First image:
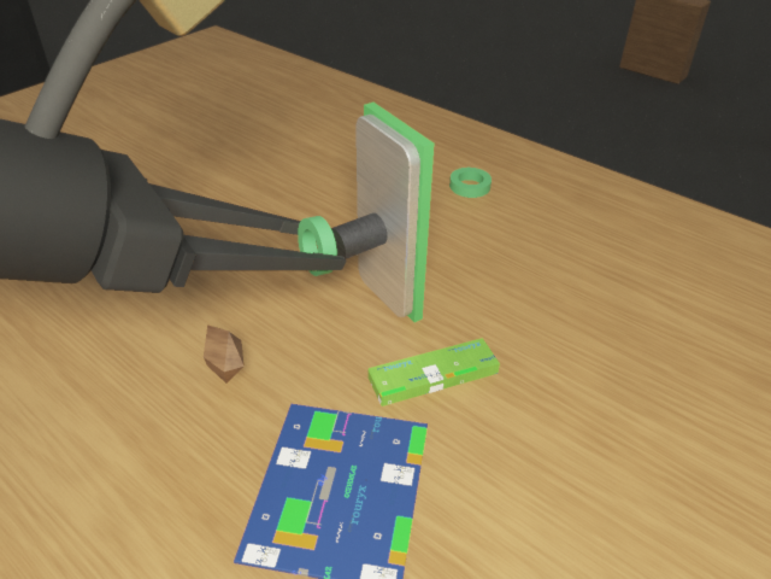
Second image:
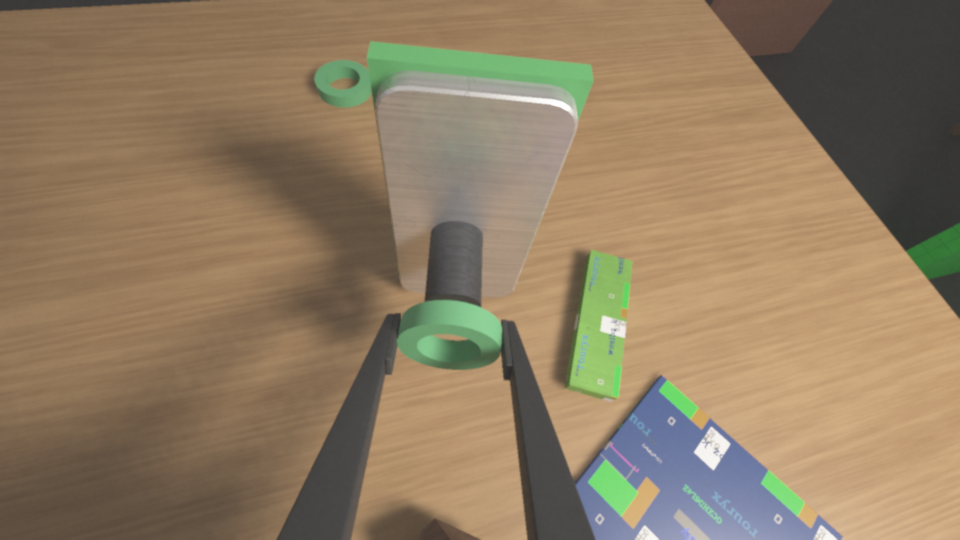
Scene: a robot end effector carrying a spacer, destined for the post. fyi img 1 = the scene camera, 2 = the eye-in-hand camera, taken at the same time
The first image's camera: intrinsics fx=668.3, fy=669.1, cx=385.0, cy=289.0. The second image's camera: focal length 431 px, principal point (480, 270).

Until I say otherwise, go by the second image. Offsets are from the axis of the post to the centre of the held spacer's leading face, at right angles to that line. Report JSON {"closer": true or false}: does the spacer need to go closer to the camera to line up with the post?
{"closer": false}
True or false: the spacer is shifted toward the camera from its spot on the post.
True
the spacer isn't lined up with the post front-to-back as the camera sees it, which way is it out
forward, toward the camera
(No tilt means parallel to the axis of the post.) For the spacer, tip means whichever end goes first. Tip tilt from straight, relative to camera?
7° away from the camera.
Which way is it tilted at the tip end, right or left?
right
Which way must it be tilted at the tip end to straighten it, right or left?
left
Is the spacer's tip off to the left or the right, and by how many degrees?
The right, 3°
